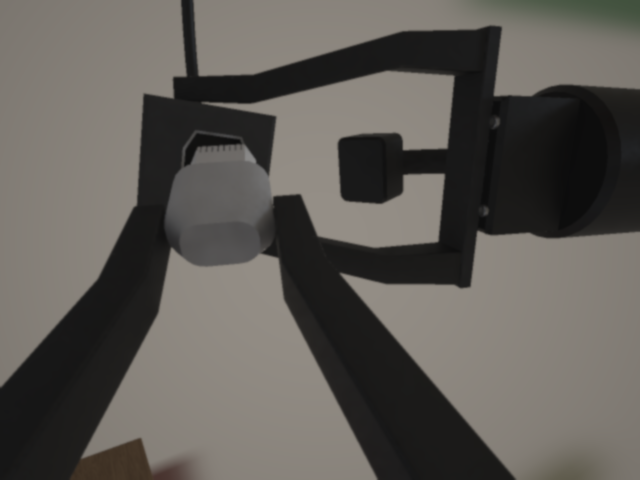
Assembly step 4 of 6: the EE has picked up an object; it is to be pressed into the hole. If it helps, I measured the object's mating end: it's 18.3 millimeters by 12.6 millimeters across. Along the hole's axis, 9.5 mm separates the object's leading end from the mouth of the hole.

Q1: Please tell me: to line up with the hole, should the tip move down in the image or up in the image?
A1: Up
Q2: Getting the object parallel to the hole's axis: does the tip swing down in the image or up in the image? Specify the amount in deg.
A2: 20° down
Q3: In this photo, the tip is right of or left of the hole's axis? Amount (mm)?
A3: 1 mm right
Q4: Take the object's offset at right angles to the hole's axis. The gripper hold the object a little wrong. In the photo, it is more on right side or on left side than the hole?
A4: Right side
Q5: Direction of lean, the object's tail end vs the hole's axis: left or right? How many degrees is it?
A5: 10° left
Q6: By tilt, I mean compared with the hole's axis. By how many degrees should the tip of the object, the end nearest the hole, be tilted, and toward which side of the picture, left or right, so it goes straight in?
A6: 10° to the left
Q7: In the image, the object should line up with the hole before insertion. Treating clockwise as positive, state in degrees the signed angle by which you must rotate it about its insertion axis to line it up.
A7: +14°
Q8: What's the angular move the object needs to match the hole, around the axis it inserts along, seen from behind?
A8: 14 degrees clockwise
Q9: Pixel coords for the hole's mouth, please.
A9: (216, 157)
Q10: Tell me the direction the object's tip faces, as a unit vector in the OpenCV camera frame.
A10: [-0.15, -0.58, 0.80]
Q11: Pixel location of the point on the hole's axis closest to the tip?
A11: (221, 160)
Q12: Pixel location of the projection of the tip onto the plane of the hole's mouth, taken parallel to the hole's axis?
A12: (219, 162)
